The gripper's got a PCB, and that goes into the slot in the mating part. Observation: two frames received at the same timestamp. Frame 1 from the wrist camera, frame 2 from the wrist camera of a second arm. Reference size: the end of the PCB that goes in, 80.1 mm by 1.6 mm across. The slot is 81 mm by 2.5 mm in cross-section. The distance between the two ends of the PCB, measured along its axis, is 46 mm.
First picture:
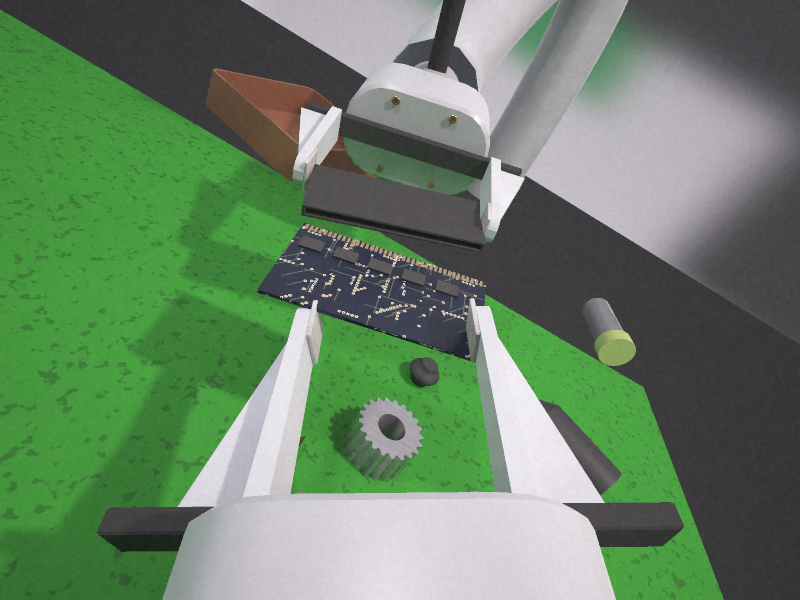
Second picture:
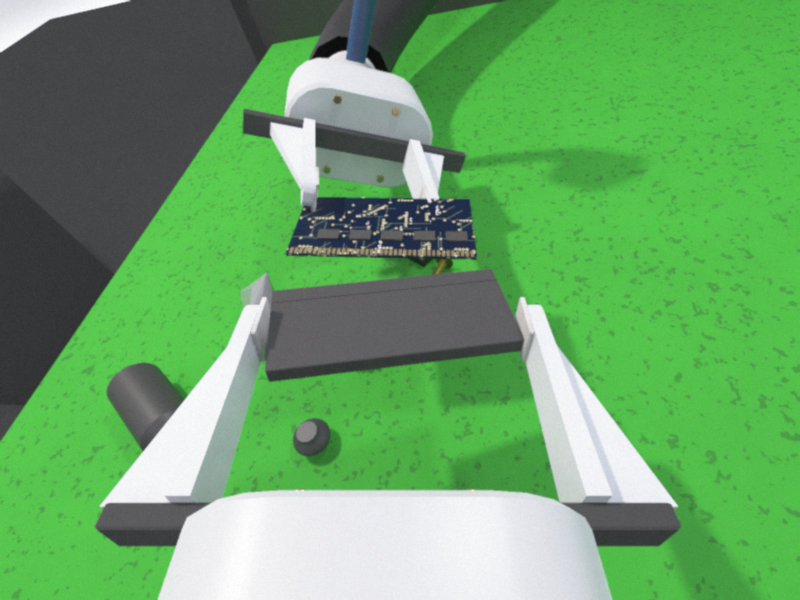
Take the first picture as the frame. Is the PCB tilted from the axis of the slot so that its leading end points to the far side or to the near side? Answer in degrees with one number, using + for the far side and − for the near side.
+3.1

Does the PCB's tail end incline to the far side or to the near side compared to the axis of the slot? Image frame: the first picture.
Near side

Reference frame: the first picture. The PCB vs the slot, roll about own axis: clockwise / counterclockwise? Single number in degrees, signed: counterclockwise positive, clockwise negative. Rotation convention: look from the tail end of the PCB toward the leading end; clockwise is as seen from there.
-0.4

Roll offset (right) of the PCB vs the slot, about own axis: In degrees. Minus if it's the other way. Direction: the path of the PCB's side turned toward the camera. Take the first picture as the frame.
+0.4

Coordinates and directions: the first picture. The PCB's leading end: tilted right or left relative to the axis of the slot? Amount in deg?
10.6° right

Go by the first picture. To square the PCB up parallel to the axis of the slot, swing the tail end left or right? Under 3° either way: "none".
Right

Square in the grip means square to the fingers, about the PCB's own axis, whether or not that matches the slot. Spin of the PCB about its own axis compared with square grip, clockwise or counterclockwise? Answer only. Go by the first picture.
Clockwise
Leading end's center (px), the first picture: (395, 253)
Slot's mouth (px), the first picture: (396, 230)
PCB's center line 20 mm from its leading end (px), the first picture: (385, 282)
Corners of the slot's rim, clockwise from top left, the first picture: (308, 208), (479, 245), (477, 249), (307, 213)
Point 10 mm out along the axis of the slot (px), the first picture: (396, 243)
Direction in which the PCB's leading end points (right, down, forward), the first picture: [0.18, -0.64, 0.75]
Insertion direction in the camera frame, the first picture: [-0.01, -0.69, 0.73]
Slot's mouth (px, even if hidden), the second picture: (385, 284)
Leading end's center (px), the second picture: (380, 256)
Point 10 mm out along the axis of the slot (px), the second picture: (382, 268)
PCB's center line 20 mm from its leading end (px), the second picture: (384, 229)
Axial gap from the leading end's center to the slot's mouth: 18 mm
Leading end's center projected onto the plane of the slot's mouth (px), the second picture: (386, 284)
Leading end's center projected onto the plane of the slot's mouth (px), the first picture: (395, 230)

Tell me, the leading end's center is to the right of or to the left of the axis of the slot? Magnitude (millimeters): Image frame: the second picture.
0 mm
